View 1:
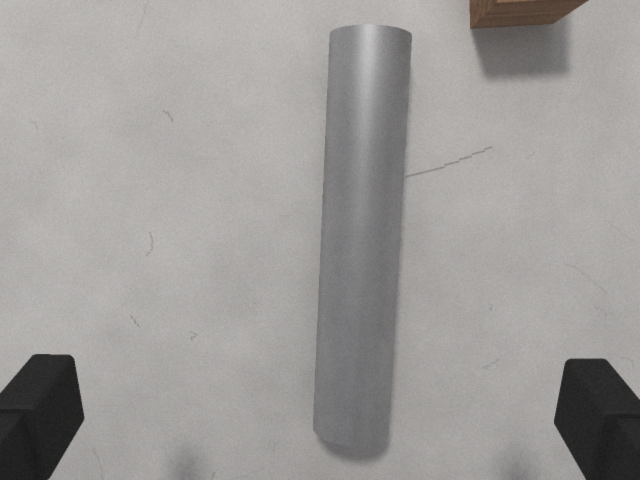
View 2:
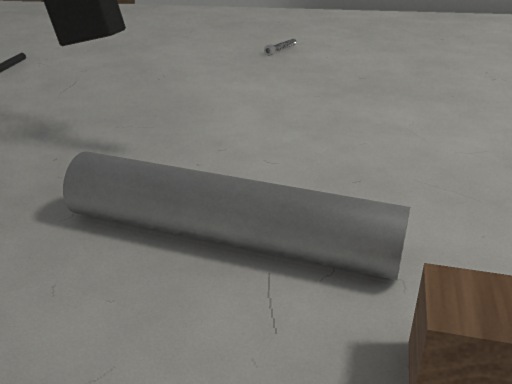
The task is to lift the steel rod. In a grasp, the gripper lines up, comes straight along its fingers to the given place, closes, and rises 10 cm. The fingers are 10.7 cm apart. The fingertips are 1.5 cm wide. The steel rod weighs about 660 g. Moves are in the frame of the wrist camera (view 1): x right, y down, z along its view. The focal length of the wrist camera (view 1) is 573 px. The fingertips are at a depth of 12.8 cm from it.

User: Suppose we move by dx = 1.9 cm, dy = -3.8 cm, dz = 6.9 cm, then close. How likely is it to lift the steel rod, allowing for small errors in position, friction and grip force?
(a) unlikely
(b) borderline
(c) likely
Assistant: b
